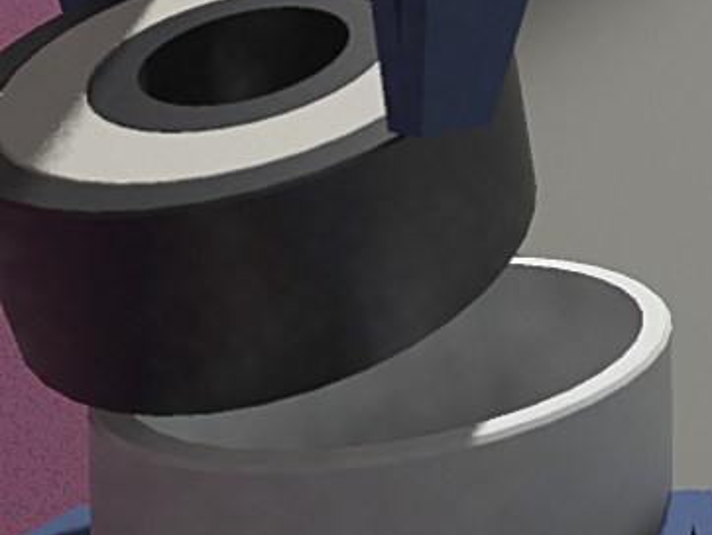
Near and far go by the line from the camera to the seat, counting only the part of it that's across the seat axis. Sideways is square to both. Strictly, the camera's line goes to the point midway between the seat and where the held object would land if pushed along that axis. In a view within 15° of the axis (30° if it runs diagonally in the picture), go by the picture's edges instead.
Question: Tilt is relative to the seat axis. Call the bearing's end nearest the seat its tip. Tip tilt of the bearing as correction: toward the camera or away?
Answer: As correction, the tip should be tilted 21° toward the camera.
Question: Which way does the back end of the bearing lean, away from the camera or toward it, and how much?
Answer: Toward the camera, 21 degrees.
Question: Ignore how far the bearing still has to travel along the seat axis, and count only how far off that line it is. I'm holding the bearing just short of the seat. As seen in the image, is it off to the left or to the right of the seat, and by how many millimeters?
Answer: To the left, 7 mm
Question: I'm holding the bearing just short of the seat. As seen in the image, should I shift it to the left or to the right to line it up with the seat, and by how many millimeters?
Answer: To the right, 7 mm
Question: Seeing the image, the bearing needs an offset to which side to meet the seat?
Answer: The right
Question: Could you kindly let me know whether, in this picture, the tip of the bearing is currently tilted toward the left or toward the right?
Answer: The tip is tilted toward the right.
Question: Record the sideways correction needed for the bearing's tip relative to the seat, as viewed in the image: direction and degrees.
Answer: Left, 9°
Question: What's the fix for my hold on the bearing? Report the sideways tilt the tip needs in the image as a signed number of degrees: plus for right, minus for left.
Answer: -9°
